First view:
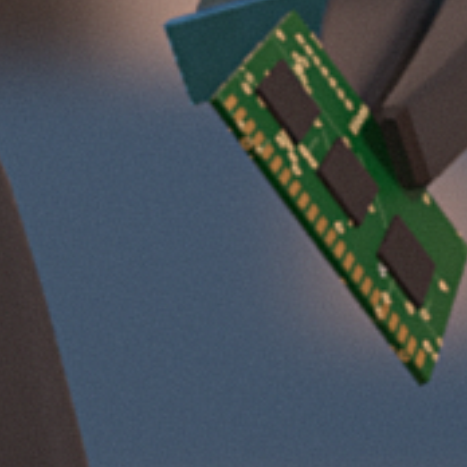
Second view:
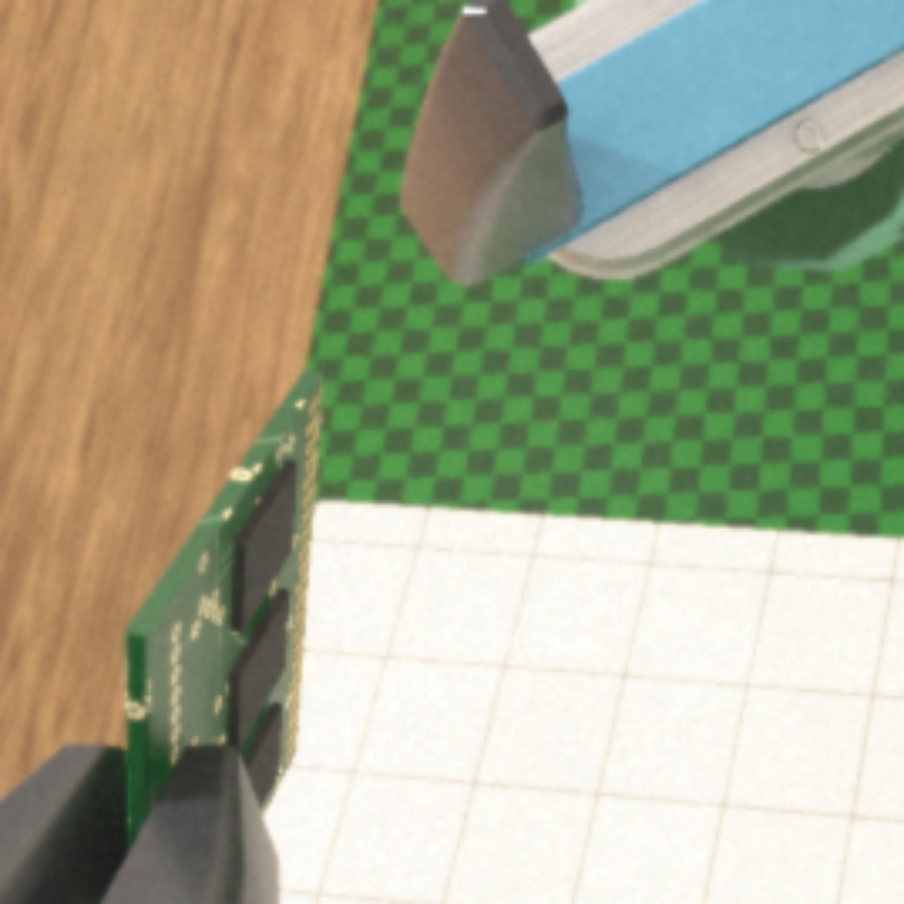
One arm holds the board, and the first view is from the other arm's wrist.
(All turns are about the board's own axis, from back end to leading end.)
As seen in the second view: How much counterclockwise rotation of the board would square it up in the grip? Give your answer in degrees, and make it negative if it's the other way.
18
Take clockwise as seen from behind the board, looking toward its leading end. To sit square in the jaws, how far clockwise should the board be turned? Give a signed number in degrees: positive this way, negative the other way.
-18
